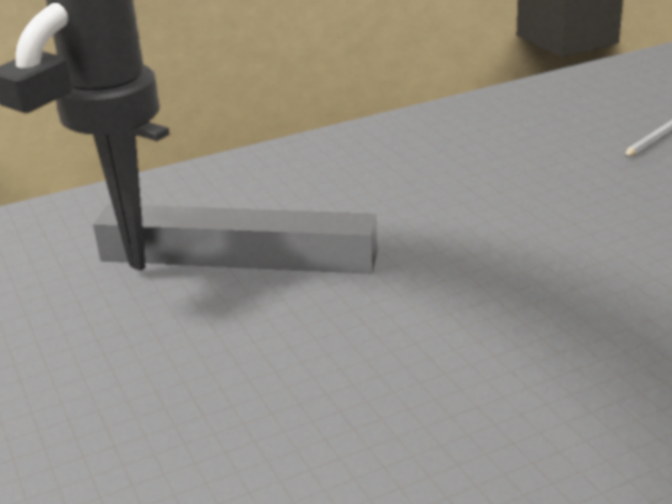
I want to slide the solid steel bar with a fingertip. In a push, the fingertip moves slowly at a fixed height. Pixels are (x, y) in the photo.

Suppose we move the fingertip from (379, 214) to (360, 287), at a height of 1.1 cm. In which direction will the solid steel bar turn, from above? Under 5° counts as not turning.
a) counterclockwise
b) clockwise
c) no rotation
b
